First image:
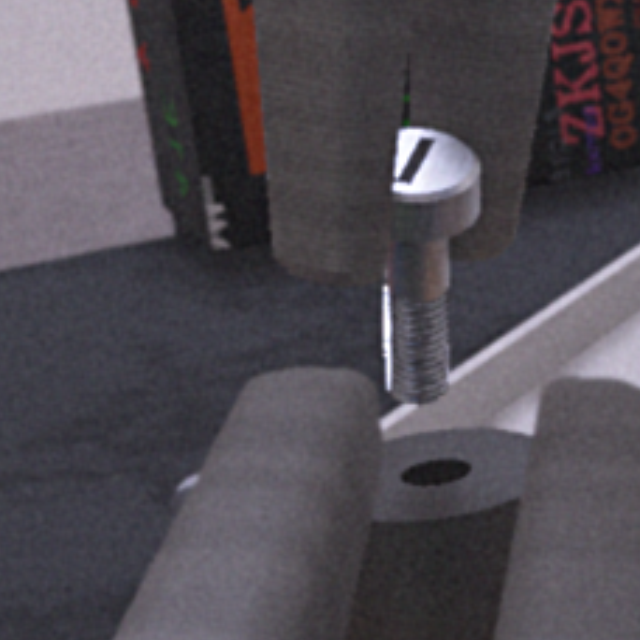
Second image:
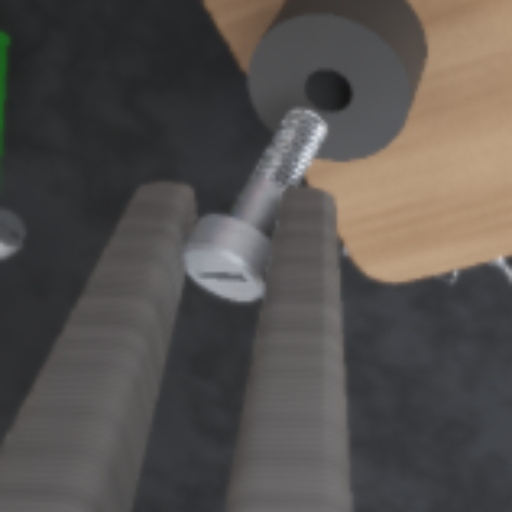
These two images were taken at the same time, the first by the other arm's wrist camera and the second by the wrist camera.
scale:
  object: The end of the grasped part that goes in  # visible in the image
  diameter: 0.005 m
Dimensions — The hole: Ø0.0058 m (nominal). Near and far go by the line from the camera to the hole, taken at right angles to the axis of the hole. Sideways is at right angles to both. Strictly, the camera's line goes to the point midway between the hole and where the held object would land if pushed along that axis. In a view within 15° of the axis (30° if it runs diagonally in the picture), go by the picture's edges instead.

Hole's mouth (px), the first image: (436, 472)
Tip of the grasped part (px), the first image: (418, 387)
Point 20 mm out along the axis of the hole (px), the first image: (403, 237)
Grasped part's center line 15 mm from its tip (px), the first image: (416, 233)
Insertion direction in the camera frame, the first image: [0.07, 0.93, 0.35]
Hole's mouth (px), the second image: (328, 91)
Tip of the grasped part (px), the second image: (307, 122)
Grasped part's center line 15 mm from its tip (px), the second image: (249, 225)
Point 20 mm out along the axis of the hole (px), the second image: (282, 185)
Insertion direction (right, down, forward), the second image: [0.18, -0.56, 0.81]
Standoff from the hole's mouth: 8 mm
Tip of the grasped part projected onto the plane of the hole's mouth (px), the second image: (323, 90)
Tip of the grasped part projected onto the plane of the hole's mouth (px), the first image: (431, 474)

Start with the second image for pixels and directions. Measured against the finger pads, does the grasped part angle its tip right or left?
Right

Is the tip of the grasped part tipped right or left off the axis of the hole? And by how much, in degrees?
3 degrees right

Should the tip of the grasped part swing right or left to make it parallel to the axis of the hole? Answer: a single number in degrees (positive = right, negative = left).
-3

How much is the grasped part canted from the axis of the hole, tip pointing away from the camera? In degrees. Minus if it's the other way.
-21
